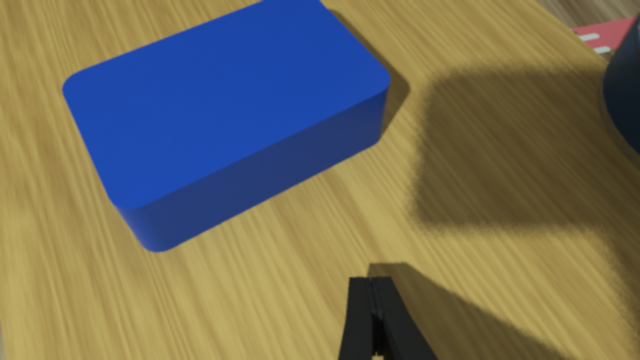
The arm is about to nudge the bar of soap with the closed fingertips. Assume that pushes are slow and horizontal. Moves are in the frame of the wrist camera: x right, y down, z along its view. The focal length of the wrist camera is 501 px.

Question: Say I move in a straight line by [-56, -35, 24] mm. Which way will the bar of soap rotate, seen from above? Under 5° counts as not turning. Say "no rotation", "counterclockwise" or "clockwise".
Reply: clockwise

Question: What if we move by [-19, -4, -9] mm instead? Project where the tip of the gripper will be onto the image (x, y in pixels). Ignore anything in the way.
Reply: [295, 291]

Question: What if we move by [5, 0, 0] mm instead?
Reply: [387, 297]

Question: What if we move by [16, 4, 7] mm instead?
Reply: [422, 304]
